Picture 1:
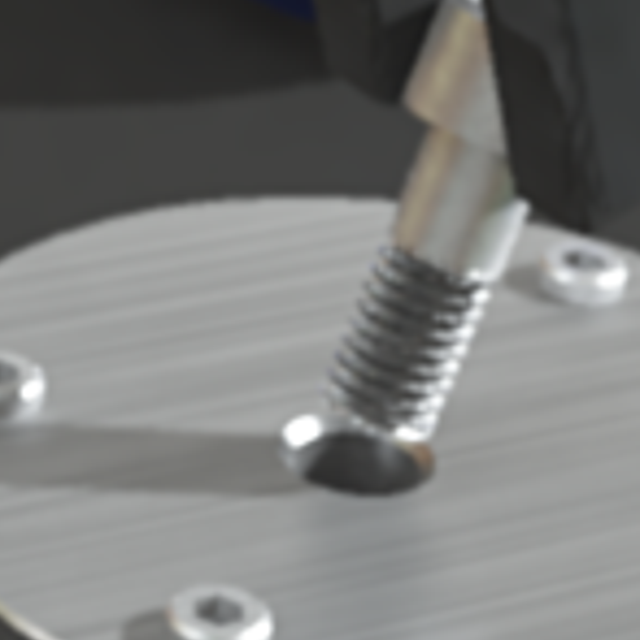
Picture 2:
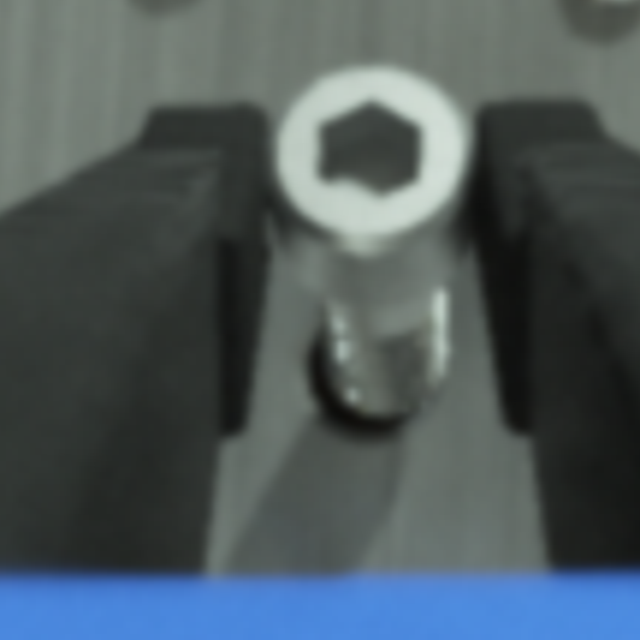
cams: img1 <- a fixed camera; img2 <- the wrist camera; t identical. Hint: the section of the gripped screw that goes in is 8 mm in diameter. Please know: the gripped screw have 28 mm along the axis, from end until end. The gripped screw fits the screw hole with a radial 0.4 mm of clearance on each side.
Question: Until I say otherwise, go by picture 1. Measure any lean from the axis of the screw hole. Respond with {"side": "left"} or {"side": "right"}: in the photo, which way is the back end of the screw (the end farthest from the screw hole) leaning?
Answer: {"side": "right"}
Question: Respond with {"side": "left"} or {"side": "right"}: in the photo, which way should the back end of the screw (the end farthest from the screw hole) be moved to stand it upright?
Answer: {"side": "left"}
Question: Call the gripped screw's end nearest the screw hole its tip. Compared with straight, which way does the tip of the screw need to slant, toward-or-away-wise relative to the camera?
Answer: Away from the camera
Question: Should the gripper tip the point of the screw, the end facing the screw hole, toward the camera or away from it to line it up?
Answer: Away from it
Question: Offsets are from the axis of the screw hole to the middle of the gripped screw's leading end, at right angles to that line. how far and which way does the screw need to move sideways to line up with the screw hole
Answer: 0.7 mm left
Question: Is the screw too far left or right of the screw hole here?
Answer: right
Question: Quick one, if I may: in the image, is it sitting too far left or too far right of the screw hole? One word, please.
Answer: right
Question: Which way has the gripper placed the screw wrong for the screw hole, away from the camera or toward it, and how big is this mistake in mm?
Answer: Toward the camera, 1.0 mm.
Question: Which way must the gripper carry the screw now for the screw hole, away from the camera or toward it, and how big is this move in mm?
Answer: Away from the camera, 1.0 mm.
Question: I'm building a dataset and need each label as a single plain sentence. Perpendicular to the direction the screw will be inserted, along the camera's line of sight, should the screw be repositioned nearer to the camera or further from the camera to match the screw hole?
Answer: It should be repositioned further from the camera.
